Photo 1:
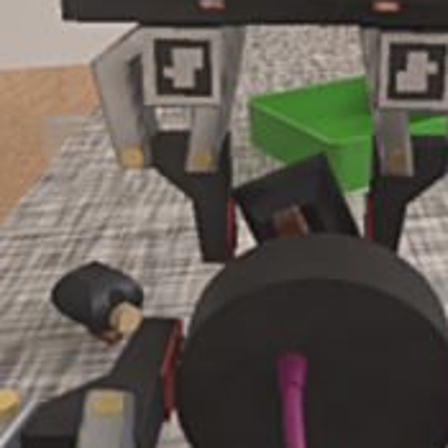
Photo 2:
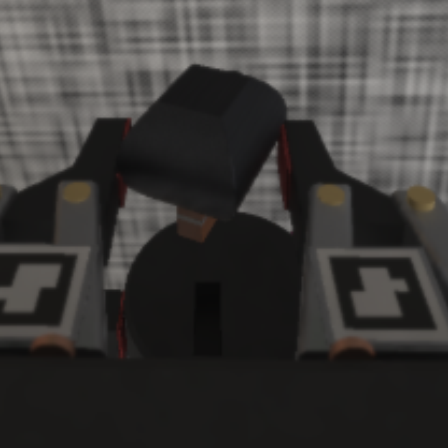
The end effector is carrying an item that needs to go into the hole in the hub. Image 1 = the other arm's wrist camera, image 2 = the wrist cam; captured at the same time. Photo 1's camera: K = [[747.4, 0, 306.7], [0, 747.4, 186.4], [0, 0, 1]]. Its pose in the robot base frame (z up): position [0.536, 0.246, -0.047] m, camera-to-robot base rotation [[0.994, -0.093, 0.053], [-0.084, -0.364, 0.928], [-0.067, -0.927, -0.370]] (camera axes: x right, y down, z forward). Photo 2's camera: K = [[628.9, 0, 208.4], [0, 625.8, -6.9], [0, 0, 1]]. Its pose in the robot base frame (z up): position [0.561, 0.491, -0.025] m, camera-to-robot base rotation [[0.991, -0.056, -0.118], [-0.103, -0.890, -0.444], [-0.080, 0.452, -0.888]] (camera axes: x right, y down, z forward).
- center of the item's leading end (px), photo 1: (300, 254)
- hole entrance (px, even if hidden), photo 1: (296, 308)
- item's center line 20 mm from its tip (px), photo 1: (302, 221)
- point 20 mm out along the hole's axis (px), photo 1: (300, 253)
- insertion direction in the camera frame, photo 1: [-0.03, 0.41, -0.91]
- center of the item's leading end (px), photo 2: (207, 212)
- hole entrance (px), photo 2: (207, 317)
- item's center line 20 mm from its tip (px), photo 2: (206, 133)
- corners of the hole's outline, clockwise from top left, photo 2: (195, 282), (220, 282), (221, 356), (193, 356)
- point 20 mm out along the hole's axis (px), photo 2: (208, 258)
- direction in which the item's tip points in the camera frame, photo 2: [0.01, 0.92, 0.40]
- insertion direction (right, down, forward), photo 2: [-0.01, 0.87, 0.49]
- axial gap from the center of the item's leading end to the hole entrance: 28.3 mm
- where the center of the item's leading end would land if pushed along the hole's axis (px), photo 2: (206, 297)
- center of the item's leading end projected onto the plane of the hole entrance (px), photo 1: (295, 331)
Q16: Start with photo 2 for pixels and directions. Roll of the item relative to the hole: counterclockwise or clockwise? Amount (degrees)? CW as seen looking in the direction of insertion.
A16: 24° clockwise
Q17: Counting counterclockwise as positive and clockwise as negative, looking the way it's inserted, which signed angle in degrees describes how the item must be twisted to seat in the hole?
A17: 24°
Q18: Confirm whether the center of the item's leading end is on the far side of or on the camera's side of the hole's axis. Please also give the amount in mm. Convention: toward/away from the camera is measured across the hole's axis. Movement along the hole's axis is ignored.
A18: 4.9 mm to the far side
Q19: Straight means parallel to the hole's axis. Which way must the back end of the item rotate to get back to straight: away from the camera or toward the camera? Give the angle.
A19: Toward the camera, 6°
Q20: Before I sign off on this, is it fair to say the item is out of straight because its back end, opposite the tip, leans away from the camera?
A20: Yes
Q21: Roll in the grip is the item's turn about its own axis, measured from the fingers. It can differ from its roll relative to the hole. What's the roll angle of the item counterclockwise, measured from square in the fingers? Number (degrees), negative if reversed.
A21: -24
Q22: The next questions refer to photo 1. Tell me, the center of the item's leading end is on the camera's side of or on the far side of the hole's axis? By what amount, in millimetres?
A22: 4.9 mm to the far side
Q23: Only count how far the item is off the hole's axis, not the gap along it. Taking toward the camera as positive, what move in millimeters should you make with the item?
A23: 4.9 mm
